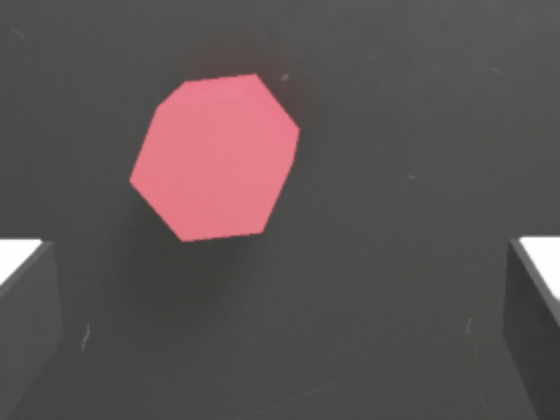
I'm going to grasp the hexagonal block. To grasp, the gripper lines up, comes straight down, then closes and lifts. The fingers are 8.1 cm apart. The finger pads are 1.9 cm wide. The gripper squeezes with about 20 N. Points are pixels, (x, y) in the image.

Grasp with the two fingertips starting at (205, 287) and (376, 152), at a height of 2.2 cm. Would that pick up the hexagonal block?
No.
